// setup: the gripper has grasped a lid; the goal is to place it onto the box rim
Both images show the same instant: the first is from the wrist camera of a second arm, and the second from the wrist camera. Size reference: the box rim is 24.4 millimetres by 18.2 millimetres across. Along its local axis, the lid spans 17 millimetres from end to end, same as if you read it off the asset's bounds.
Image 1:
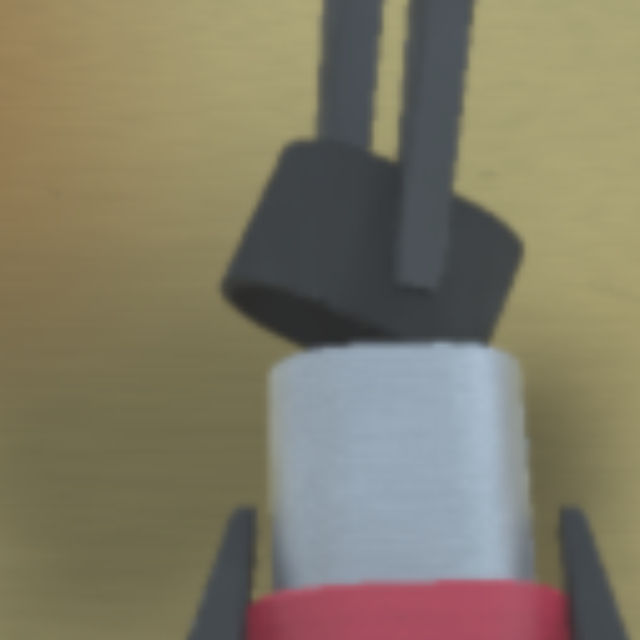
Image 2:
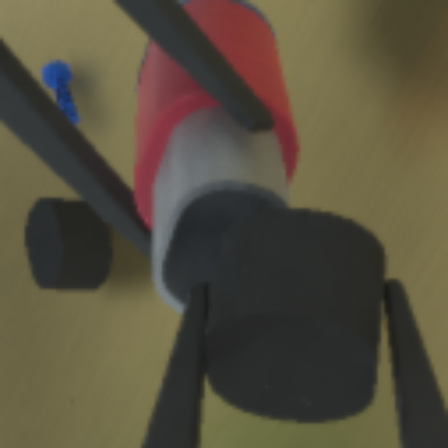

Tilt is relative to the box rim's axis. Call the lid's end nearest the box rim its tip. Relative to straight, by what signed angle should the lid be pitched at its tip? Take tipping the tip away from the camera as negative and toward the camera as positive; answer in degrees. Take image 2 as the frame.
-20°
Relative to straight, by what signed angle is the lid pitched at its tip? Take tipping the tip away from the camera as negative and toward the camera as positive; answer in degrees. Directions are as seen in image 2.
+20°
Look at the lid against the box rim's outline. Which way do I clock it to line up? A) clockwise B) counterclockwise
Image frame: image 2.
A
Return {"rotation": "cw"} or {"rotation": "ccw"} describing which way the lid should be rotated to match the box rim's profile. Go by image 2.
{"rotation": "cw"}
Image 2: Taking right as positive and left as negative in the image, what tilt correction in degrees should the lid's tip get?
-14°
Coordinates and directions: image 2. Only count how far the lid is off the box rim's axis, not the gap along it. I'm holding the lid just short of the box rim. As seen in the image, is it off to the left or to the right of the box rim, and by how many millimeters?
To the right, 10.7 mm
